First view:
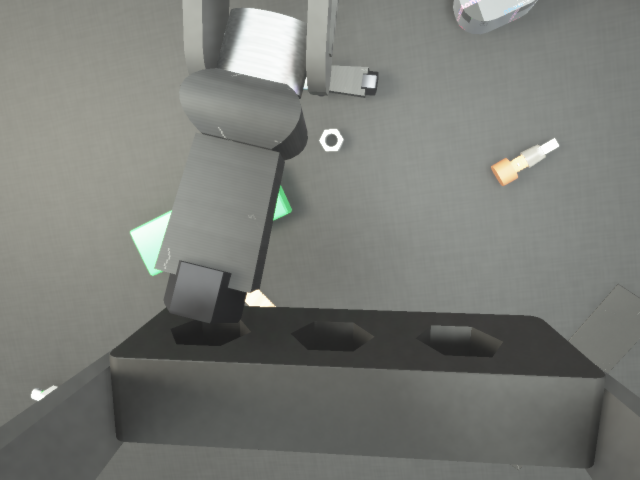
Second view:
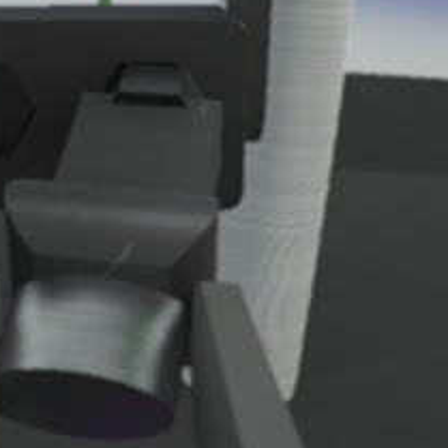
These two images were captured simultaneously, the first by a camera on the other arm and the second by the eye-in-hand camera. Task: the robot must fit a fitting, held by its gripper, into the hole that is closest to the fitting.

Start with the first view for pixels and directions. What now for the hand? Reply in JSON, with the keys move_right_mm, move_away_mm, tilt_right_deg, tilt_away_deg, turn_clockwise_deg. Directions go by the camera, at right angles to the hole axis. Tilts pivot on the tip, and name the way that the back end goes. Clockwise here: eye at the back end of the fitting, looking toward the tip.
{"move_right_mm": 1.8, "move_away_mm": 1.0, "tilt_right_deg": -16, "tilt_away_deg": -8, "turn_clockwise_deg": 1}
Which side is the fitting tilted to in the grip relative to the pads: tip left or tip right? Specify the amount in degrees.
10° left
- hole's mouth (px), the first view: [210, 330]
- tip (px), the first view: [201, 313]
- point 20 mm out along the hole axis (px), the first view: [206, 241]
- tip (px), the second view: [158, 107]
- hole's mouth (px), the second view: [146, 110]
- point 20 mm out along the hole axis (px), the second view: [158, 144]
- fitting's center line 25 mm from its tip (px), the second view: [134, 189]
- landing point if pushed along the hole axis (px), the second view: [155, 101]
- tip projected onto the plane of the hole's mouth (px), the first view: [201, 332]
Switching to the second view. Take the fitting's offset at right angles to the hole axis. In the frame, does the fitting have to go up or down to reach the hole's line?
It has to go down in the frame.
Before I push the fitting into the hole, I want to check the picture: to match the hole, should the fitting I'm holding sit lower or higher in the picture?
lower
